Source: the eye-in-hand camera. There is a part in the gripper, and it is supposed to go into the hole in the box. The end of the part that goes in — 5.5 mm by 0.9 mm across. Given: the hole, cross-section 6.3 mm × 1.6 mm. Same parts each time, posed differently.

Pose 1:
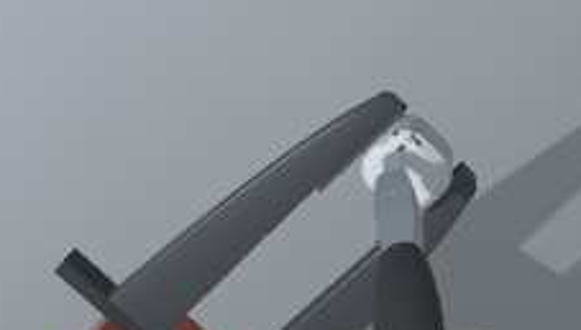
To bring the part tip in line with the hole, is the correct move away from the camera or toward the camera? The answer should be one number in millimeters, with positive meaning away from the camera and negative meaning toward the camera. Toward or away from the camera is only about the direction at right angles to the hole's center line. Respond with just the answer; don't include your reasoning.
0.5

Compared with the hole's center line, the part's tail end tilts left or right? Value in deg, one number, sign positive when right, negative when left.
12
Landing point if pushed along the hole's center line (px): [393, 150]
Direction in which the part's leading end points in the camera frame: [0.03, -0.70, 0.72]

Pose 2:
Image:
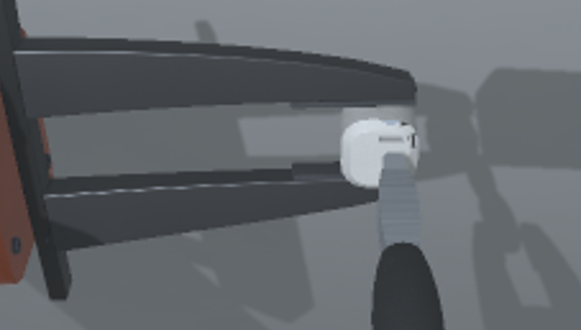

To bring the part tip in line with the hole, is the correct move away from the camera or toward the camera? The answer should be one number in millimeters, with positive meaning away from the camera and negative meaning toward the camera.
0.0

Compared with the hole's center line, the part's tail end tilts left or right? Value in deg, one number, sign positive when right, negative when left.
0
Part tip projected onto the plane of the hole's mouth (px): [391, 139]
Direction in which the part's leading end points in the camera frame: [0.03, -0.70, 0.72]

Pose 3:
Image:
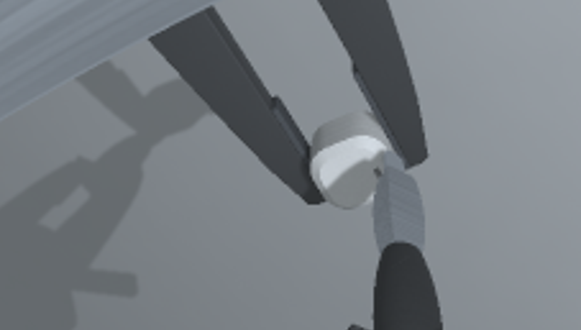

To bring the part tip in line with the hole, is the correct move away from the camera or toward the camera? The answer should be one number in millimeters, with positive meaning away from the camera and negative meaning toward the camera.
7.3

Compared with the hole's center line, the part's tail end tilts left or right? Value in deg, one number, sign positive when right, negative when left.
0
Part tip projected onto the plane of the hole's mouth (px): [392, 152]
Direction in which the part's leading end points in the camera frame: [0.03, -0.70, 0.72]

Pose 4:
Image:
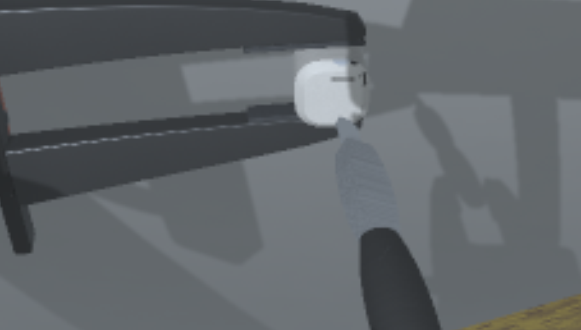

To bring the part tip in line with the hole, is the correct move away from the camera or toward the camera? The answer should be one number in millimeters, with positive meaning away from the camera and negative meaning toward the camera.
2.4

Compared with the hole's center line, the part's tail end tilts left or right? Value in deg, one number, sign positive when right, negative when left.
5
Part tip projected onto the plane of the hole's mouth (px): [336, 72]
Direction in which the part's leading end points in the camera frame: [-0.15, -0.78, 0.60]
